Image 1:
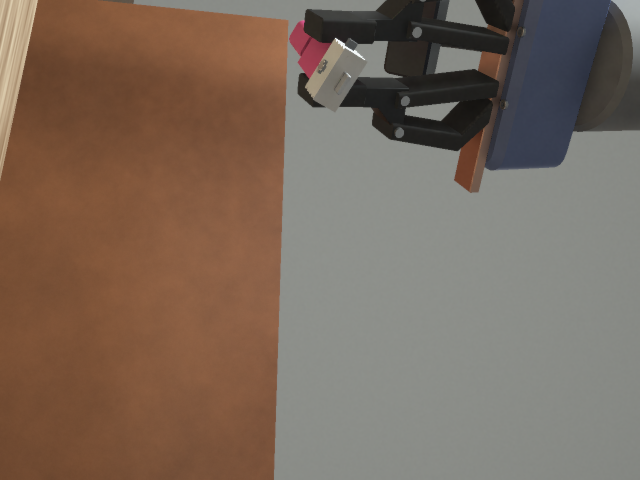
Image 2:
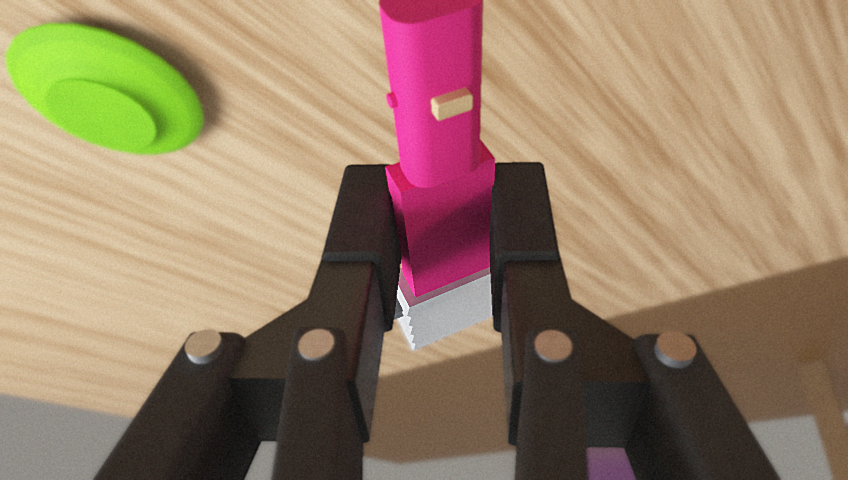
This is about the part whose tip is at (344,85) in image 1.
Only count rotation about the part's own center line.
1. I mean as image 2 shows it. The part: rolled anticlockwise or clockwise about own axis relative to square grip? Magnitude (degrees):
anticlockwise, 26°
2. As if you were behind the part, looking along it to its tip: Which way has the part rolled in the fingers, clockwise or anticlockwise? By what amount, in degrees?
anticlockwise, 26°
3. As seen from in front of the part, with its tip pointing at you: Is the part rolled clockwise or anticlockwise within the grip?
clockwise
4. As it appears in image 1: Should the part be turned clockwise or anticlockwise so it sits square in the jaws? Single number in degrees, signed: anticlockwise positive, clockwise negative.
26
